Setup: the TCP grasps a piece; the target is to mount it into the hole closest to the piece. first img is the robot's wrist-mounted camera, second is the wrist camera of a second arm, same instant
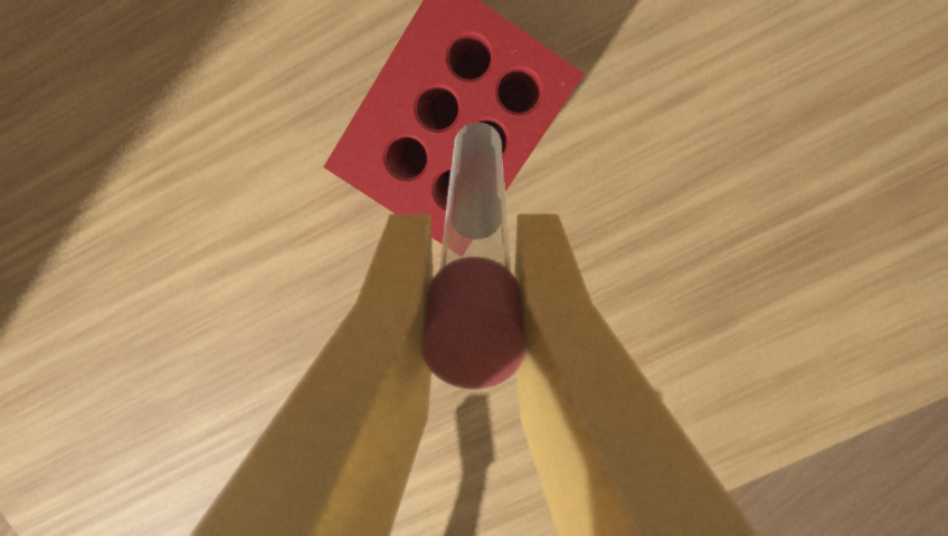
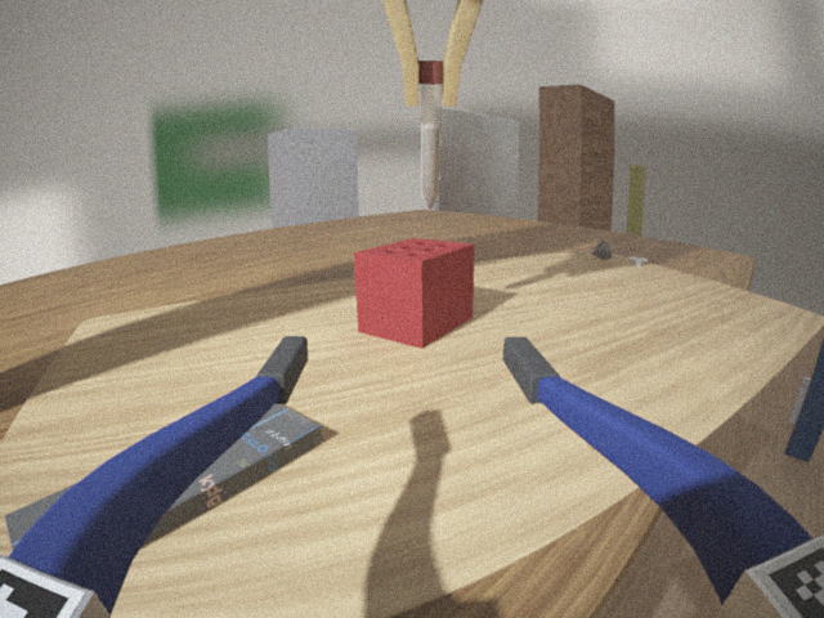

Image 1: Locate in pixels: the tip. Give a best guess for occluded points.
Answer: (478, 132)
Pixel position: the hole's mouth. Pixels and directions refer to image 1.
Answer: (486, 141)
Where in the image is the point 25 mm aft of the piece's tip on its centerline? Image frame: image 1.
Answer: (477, 165)
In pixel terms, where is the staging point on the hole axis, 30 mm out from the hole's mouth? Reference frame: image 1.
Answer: (485, 143)
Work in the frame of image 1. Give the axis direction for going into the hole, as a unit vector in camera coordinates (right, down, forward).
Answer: [0.03, -0.21, 0.98]
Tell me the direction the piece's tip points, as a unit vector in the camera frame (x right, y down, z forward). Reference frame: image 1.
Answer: [0.01, -0.50, 0.87]
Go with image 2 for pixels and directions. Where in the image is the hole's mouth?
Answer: (433, 249)
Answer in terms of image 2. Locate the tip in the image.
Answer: (430, 209)
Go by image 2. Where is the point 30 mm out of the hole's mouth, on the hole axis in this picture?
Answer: (433, 204)
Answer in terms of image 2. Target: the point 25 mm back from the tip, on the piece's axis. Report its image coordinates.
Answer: (430, 173)
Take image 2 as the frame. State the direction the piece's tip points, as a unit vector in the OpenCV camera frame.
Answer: [0.01, 0.81, 0.59]
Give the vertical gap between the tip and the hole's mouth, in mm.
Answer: 26.2
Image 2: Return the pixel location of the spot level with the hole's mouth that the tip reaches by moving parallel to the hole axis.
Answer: (430, 248)
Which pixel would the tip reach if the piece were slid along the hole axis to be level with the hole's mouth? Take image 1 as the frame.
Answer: (479, 131)
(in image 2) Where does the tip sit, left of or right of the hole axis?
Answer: Left
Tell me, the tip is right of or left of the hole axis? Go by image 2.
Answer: Left
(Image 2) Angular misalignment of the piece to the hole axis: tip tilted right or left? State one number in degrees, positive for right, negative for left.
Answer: -1
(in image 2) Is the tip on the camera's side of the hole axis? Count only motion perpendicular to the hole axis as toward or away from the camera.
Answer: No
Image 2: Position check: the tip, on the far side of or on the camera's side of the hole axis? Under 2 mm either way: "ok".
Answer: Far side
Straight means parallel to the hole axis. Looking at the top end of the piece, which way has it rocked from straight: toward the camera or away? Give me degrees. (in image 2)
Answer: Toward the camera, 18°
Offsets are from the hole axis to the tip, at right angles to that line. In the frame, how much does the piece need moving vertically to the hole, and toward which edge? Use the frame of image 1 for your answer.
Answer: 3.0 mm, toward the bottom edge
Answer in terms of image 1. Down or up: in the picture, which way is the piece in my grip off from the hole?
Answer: up
